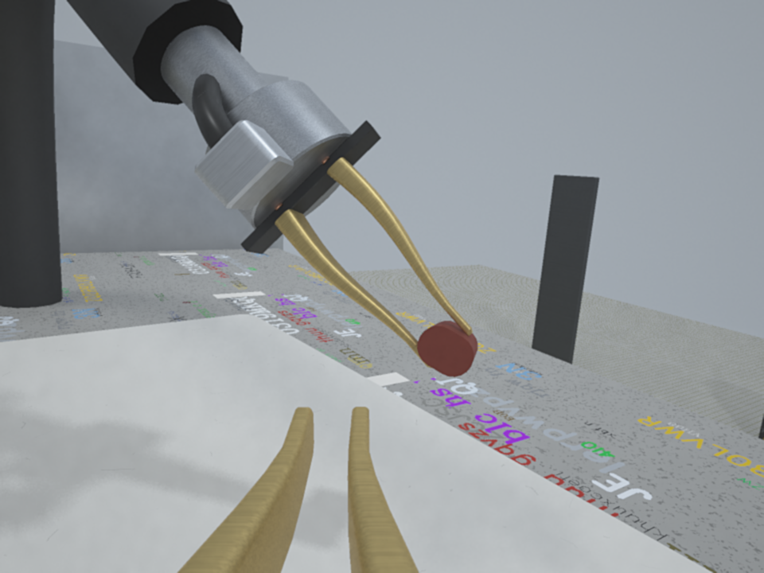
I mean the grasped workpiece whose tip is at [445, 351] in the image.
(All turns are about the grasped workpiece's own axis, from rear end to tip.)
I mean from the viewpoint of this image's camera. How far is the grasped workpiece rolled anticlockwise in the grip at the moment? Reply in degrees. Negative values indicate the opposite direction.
18

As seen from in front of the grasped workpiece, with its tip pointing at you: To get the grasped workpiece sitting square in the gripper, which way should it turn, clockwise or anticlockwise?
Clockwise

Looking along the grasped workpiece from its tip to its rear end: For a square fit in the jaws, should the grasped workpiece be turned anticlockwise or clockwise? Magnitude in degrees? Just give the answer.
18° clockwise
